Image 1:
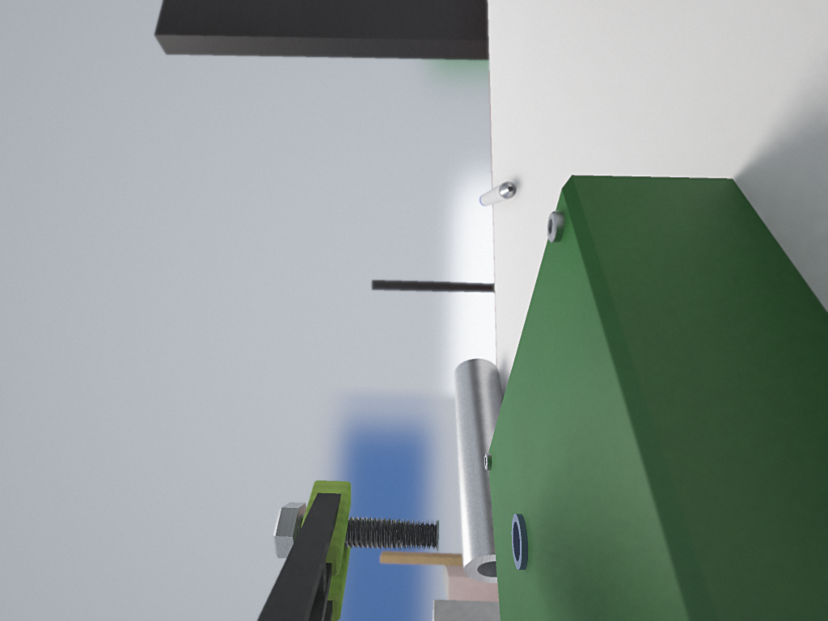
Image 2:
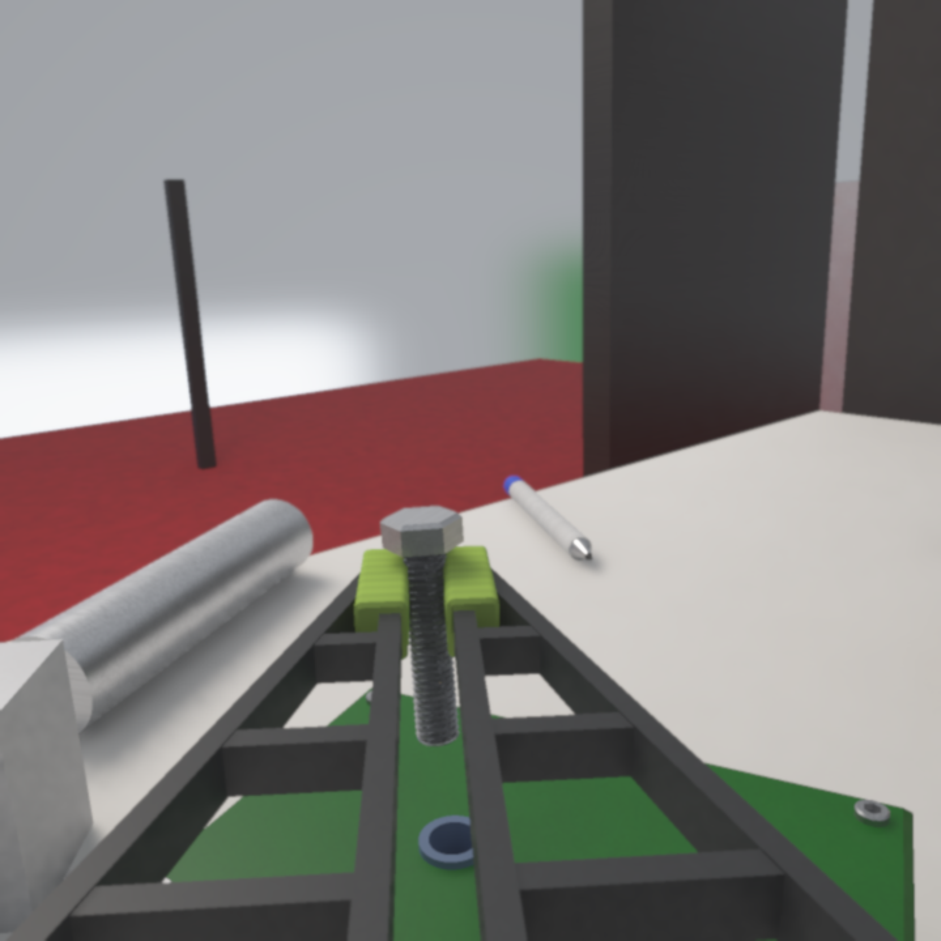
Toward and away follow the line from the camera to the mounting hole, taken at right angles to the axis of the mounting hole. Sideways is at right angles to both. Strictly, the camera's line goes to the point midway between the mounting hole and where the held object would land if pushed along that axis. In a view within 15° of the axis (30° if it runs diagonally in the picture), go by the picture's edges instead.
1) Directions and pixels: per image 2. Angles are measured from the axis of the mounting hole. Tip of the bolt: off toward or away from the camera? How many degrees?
Toward, 2°
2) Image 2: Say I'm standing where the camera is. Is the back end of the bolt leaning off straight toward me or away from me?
Away
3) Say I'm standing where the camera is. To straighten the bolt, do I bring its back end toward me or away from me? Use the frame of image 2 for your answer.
Toward
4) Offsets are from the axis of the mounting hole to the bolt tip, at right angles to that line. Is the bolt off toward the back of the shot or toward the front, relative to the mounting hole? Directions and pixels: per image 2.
Toward the back
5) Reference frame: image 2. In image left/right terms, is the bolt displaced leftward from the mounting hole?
Yes
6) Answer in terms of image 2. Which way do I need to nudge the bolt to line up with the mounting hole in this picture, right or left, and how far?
Right, 1.5 mm
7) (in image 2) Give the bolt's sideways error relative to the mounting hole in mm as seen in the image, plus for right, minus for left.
-1.5 mm
